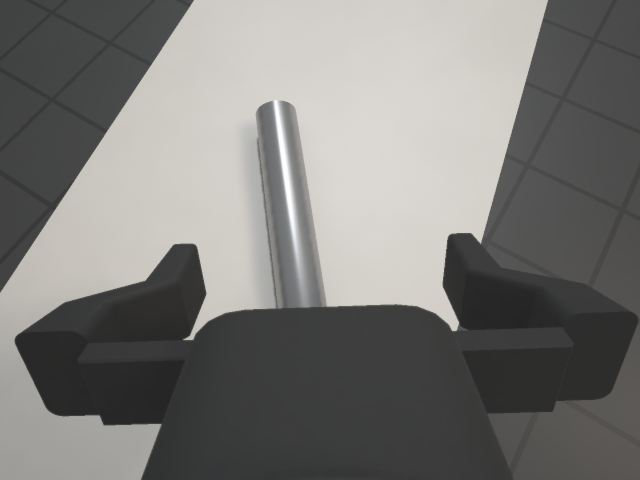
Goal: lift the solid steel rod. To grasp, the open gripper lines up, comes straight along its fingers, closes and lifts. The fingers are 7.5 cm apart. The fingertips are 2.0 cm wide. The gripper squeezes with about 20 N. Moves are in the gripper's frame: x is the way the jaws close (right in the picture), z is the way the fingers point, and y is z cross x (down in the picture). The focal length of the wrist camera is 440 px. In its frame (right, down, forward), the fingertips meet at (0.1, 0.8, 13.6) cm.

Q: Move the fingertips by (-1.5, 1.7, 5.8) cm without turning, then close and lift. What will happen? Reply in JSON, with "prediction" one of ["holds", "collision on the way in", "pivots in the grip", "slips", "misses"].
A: {"prediction": "slips"}

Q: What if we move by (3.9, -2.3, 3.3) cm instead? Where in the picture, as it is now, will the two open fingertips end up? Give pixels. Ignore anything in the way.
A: (324, 160) and (540, 151)

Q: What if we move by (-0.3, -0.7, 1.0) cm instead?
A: (197, 236) and (431, 227)

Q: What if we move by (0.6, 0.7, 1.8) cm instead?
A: (233, 260) and (445, 252)

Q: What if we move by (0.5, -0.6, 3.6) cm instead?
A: (234, 206) and (435, 198)

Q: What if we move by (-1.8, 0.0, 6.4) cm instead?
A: (195, 193) and (366, 187)

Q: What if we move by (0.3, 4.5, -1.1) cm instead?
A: (226, 401) and (449, 394)

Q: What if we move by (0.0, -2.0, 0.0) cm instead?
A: (190, 211) and (451, 201)
